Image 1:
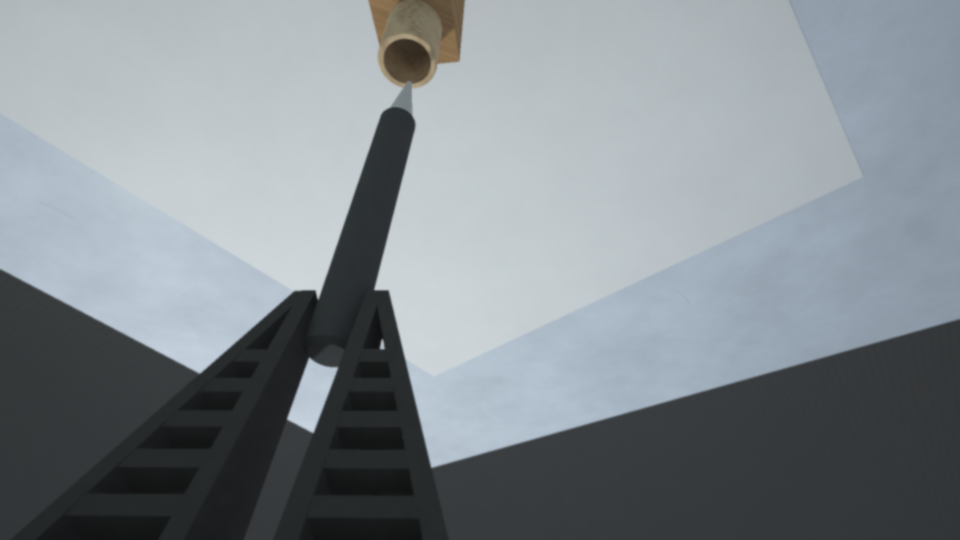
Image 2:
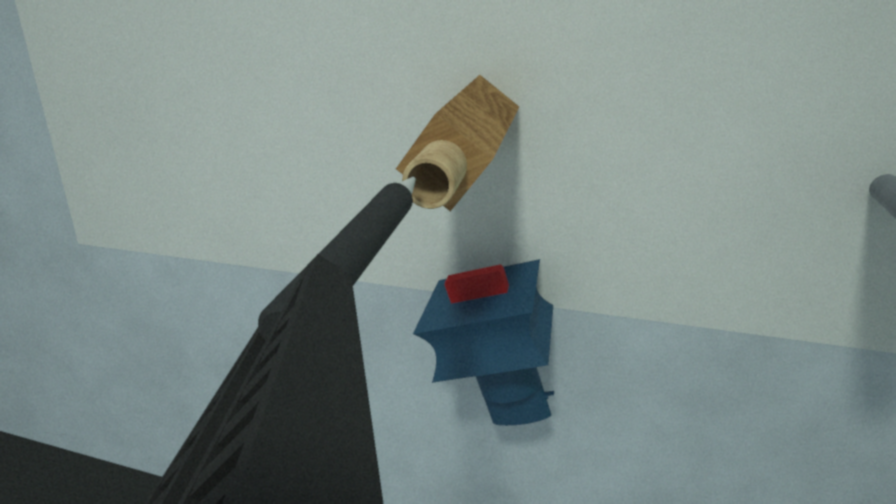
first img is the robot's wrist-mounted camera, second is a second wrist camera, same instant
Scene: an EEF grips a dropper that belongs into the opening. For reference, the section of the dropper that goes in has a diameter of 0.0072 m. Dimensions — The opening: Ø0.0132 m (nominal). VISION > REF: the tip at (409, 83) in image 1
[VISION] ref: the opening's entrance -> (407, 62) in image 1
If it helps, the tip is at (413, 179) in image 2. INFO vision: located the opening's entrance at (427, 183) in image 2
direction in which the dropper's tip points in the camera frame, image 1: [0.06, -0.73, 0.68]
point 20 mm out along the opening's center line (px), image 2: (410, 206)
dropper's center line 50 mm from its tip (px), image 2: (361, 240)
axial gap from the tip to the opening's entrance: 4 mm
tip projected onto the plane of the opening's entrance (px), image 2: (416, 175)
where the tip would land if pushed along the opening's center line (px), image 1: (410, 76)

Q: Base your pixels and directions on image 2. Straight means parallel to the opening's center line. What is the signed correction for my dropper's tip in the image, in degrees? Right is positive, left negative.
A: 2°

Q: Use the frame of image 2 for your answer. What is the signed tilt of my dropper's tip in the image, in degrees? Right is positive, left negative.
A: -2°

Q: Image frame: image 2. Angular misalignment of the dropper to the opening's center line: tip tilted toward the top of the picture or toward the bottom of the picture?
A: down

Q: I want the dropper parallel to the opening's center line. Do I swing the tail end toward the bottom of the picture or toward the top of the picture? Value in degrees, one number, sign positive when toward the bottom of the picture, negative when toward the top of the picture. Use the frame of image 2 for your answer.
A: +2

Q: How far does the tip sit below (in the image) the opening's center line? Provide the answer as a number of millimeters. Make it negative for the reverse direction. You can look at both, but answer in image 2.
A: -2

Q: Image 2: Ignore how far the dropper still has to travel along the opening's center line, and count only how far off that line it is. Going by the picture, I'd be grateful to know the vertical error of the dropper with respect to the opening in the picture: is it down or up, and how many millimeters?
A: Up, 2 mm

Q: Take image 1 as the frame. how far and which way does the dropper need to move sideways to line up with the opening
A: 2 mm left
